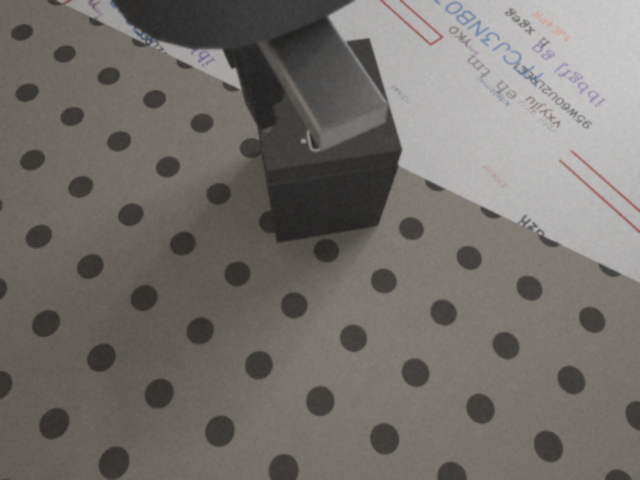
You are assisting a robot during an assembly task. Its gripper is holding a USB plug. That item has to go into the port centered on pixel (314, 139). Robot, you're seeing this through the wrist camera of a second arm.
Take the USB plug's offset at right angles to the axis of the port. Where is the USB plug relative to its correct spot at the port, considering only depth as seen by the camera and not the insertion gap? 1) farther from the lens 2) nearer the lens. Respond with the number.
2
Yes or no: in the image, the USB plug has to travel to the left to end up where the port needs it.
No
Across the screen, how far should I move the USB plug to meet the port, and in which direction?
19 mm to the right
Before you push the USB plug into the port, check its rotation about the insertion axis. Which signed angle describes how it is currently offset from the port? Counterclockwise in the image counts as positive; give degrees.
+15.8°
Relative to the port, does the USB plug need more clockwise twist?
Yes.
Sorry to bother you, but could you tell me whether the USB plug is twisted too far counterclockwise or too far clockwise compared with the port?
Counterclockwise
